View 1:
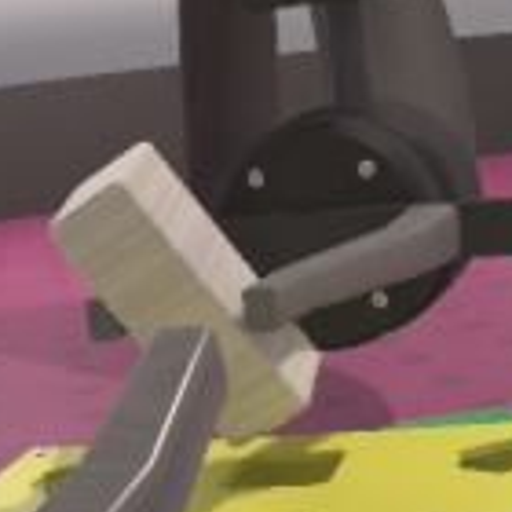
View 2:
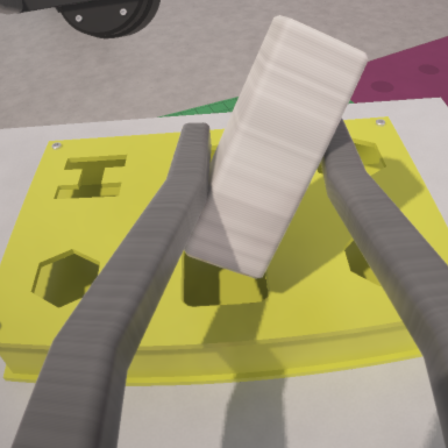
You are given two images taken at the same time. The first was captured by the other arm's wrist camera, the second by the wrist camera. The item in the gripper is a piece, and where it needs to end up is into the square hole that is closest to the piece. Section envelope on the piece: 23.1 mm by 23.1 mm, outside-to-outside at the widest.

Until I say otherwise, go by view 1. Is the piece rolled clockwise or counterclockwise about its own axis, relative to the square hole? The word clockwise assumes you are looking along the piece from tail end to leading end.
clockwise

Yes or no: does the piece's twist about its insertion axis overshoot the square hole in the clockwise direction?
Yes

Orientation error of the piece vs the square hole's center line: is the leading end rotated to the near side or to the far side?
far side

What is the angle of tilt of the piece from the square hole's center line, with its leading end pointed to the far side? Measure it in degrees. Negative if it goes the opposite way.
+10

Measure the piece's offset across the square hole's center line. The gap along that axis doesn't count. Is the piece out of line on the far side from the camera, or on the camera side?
On the far side from the camera, 4 mm.

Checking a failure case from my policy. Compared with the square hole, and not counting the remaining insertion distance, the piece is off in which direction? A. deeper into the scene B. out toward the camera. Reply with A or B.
A

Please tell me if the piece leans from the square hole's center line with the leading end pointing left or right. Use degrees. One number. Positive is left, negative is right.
-31

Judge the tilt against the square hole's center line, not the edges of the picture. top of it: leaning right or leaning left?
left

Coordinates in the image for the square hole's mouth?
(284, 468)

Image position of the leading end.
(279, 403)

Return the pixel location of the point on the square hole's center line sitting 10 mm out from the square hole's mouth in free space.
(278, 427)

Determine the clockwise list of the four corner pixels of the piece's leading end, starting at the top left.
(254, 398), (320, 359), (306, 409), (236, 448)

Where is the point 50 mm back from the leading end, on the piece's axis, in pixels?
(141, 240)

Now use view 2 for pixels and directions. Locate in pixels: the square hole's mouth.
(224, 270)

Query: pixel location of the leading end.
(221, 249)

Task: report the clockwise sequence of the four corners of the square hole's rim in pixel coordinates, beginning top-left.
(183, 243), (261, 238), (269, 299), (182, 306)

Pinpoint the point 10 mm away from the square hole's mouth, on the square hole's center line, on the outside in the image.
(221, 249)

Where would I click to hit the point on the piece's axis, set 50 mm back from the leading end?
(294, 89)

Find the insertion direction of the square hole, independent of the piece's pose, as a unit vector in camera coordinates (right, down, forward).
[0.03, 0.85, 0.53]

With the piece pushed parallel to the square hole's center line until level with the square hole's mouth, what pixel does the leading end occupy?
(225, 280)

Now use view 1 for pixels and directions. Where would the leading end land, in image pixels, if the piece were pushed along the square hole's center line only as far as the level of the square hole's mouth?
(287, 463)
